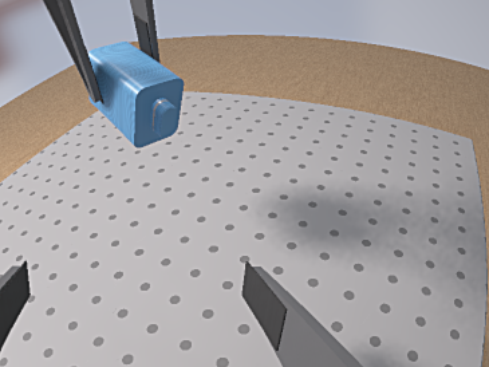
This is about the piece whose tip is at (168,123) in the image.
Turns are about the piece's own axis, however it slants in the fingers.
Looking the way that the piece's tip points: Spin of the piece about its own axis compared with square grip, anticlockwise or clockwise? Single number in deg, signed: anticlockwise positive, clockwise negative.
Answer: +13

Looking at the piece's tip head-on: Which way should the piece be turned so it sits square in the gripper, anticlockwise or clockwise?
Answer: anticlockwise

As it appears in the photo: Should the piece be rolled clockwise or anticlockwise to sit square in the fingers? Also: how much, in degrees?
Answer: 13 degrees anticlockwise
